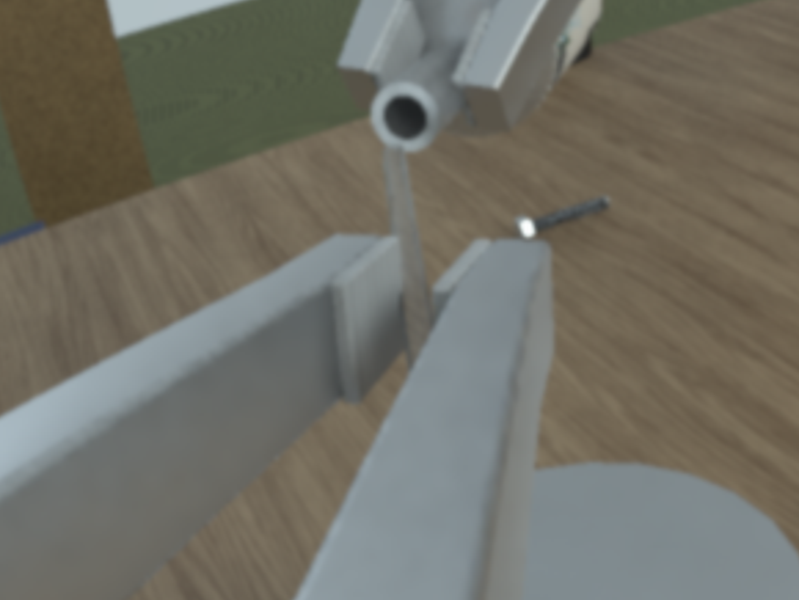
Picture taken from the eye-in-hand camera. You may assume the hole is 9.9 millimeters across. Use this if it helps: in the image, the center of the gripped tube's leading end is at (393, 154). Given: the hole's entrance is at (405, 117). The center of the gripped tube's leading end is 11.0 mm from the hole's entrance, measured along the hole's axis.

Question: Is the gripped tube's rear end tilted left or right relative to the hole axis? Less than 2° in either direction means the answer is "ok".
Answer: right
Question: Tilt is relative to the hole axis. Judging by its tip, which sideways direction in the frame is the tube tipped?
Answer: Left
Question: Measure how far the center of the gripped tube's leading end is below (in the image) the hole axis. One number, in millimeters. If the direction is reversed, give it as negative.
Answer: +4
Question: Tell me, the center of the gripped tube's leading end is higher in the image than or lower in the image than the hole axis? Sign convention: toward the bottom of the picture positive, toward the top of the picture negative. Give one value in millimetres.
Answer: +4
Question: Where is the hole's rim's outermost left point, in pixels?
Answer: (382, 117)
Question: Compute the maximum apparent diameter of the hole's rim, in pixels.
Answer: 47 px
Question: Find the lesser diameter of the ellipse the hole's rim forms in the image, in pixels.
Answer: 43 px
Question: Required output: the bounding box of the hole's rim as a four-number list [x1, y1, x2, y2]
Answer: [382, 94, 427, 140]
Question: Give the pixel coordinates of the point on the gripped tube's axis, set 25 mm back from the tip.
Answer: (399, 198)
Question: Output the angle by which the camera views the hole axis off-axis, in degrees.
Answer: 26°
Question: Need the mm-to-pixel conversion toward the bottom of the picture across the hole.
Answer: 4.7
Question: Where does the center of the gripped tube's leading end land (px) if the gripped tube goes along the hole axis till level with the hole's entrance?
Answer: (410, 136)
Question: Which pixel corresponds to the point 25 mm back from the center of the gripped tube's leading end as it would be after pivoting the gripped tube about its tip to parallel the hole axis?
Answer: (348, 200)
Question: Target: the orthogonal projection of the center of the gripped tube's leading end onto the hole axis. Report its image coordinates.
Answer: (387, 134)
